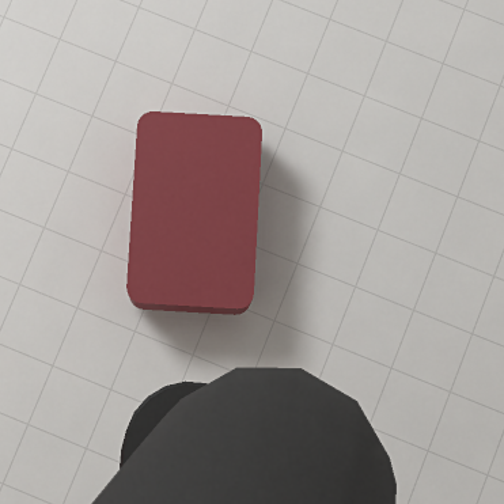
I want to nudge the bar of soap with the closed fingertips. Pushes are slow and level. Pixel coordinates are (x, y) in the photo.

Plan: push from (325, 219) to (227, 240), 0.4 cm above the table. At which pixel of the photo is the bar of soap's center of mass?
(194, 214)

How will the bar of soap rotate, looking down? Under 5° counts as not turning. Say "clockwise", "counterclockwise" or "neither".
clockwise
